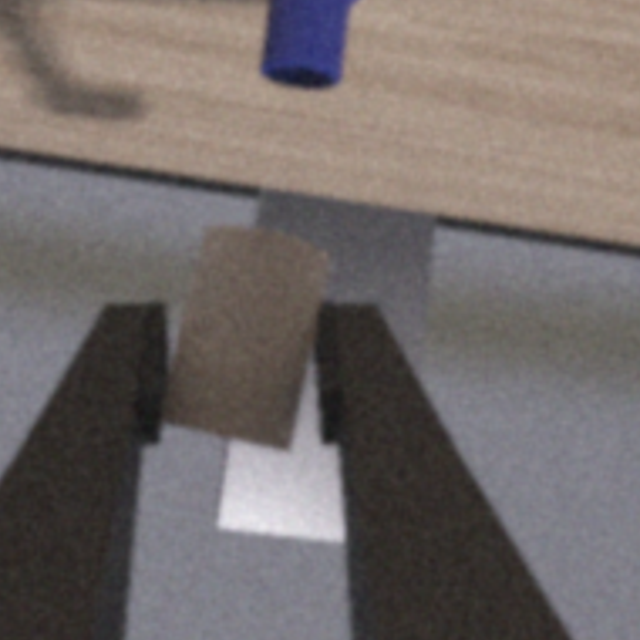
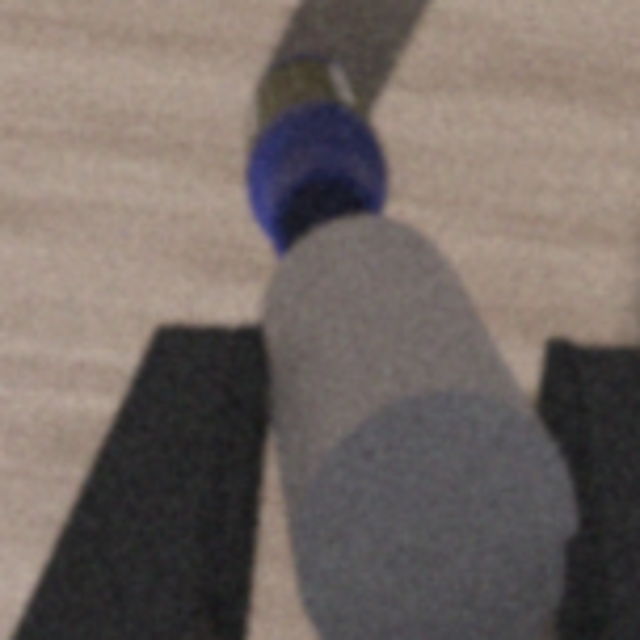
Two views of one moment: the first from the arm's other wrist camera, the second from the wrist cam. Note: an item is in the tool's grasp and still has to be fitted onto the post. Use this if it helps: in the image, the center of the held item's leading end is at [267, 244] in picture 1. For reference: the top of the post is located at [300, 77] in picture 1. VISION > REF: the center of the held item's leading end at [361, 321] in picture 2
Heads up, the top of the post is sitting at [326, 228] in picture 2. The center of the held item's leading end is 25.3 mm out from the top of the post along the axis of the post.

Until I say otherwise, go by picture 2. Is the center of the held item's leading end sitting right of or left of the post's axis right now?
right
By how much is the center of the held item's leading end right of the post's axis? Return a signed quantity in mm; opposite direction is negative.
2
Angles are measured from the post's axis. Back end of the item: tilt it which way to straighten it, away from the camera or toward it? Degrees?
Toward the camera, 6°
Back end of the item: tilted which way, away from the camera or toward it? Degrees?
Away from the camera, 6°
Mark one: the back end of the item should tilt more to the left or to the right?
left
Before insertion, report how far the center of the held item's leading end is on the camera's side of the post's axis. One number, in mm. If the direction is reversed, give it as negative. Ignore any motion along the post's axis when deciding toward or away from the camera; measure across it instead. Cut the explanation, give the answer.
0
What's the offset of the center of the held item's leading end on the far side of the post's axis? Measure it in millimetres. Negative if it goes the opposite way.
0
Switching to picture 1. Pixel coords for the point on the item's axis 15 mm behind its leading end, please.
[243, 347]
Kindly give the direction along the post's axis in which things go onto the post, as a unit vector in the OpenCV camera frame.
[0.14, -0.97, 0.20]
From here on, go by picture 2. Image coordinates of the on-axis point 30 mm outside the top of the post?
[348, 353]
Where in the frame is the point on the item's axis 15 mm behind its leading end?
[397, 424]
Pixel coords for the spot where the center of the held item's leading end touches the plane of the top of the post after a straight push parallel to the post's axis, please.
[339, 222]
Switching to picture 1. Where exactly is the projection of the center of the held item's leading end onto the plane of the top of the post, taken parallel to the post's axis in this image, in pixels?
[289, 77]
